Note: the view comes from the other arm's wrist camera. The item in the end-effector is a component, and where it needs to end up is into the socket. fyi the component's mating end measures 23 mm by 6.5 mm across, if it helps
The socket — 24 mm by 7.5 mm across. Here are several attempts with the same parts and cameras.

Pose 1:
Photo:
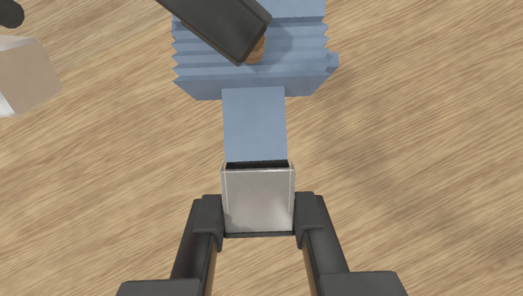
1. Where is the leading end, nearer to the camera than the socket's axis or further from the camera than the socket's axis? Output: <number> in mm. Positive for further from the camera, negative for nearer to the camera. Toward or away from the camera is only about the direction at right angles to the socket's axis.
+0.1
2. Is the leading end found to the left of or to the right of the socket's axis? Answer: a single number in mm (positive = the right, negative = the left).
-0.3
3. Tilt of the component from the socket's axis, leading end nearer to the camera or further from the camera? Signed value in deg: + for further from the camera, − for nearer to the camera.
-22
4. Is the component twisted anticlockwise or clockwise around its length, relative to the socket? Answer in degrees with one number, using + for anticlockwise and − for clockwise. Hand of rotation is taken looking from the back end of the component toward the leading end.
0
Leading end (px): (256, 160)

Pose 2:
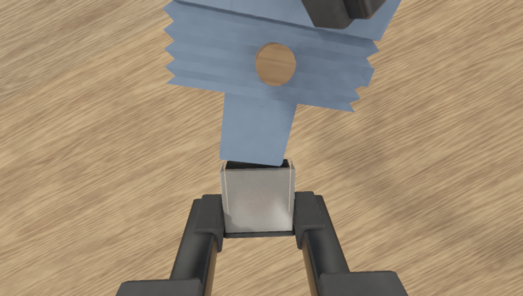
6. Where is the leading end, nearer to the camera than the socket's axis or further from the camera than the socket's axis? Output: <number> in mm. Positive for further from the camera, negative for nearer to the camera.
-0.1
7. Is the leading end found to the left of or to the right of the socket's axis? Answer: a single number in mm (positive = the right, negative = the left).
-2.5
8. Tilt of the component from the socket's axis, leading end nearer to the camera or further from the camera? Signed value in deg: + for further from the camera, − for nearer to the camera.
+7
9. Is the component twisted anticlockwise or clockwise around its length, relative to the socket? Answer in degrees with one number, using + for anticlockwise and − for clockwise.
+2
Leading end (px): (250, 158)

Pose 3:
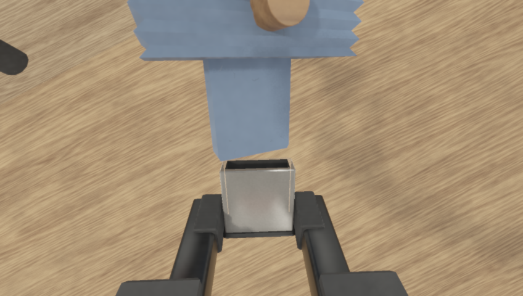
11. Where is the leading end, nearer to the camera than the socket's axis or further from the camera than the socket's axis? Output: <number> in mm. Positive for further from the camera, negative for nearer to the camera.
-11.2
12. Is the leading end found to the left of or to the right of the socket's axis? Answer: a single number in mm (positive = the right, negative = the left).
-1.7
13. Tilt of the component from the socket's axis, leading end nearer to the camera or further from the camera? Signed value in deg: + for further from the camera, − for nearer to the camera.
0
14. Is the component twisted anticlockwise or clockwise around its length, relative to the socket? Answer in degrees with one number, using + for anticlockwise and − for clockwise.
+24
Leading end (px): (252, 150)

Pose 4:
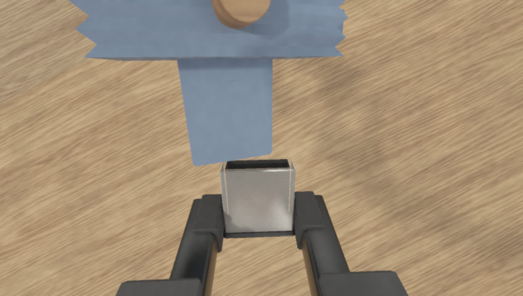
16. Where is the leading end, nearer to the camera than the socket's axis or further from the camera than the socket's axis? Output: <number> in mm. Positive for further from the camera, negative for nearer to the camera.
-14.5
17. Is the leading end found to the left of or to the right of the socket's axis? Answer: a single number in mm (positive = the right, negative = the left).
-8.2
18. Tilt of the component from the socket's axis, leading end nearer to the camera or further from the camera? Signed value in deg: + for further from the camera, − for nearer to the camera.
0
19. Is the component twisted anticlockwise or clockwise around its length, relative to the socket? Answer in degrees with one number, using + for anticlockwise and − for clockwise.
+18
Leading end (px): (232, 156)

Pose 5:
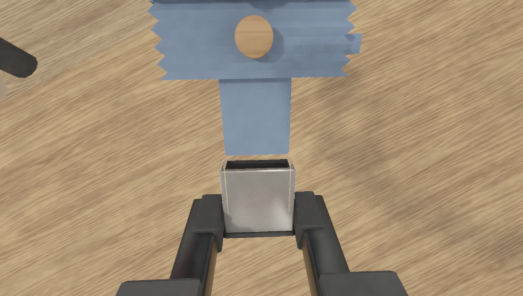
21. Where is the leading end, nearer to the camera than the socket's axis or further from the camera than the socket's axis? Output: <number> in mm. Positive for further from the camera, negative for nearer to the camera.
0.0
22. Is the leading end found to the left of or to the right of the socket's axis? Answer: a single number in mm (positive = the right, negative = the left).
0.0
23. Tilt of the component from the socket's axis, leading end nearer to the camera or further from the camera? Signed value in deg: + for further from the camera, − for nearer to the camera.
0
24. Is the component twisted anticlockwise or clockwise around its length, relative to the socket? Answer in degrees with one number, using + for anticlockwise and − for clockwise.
0
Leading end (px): (257, 151)

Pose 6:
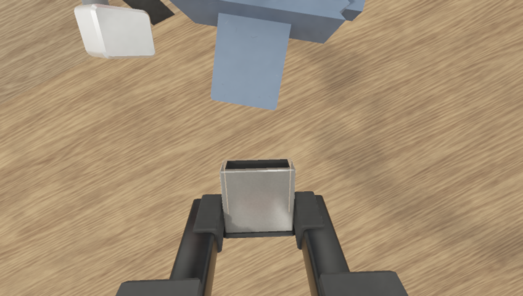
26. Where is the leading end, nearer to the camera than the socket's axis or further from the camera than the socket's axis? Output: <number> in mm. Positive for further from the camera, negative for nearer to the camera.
+3.4
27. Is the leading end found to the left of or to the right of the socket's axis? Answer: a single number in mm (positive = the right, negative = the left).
-4.0
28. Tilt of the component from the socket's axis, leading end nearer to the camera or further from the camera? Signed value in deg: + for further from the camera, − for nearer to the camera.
-6
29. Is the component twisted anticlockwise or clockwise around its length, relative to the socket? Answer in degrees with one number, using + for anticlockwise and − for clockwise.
-6
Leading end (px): (244, 104)

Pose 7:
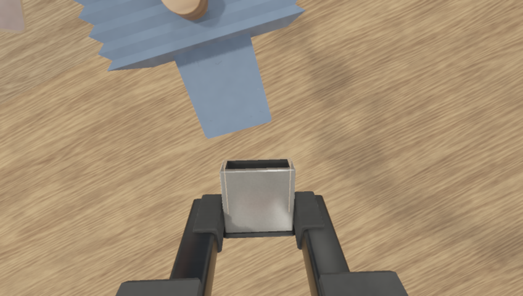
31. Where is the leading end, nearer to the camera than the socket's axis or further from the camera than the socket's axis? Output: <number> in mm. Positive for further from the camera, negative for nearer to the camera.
-1.4
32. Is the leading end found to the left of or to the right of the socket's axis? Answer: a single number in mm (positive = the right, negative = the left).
-6.0
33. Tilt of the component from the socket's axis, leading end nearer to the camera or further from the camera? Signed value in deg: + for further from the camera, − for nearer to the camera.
+1
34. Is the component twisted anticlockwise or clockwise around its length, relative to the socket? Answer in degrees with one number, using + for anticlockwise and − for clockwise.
+1
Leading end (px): (239, 127)

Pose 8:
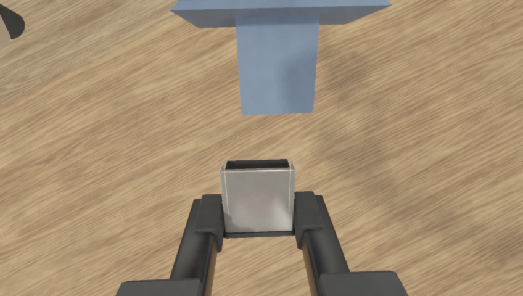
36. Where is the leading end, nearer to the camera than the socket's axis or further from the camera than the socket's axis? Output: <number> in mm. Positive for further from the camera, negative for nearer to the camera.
-3.0
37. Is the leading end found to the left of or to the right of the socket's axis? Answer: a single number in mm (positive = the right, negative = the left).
+6.9
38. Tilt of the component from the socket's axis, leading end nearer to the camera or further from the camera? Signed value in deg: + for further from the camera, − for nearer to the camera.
+1
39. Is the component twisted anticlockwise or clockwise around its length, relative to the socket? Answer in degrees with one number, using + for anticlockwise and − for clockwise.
0
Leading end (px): (276, 112)
